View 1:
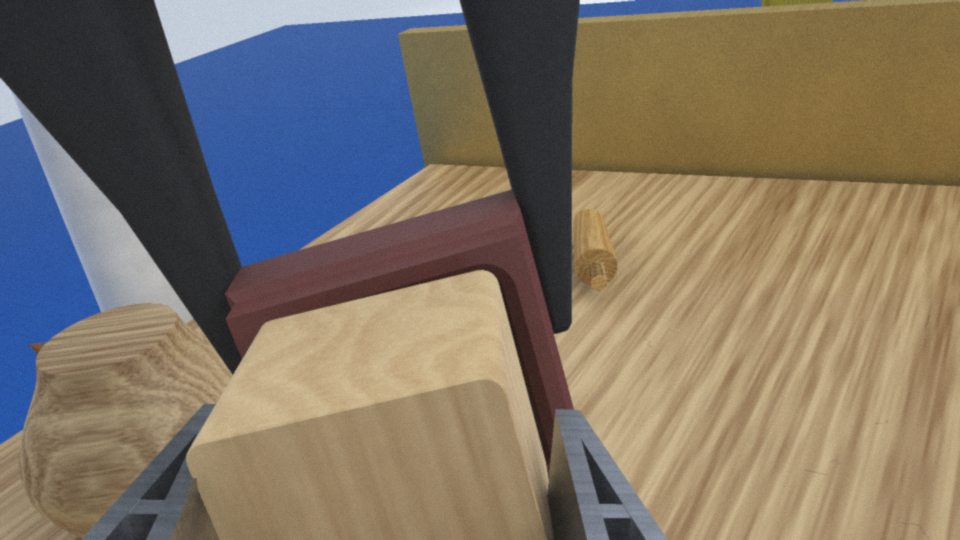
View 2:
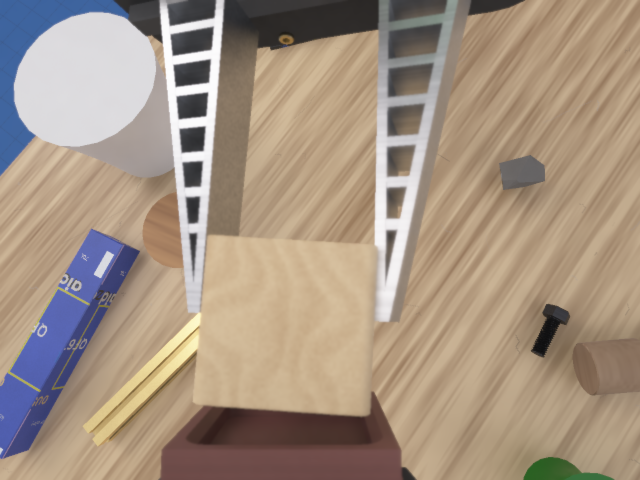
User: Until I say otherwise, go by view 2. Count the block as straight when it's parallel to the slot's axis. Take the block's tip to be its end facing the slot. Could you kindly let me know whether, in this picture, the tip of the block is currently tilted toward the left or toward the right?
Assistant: The tip is tilted toward the left.

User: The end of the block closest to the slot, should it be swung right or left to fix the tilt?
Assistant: It should be swung right.

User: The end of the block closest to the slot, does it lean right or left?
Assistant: It leans left.

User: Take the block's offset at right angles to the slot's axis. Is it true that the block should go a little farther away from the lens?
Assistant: Yes
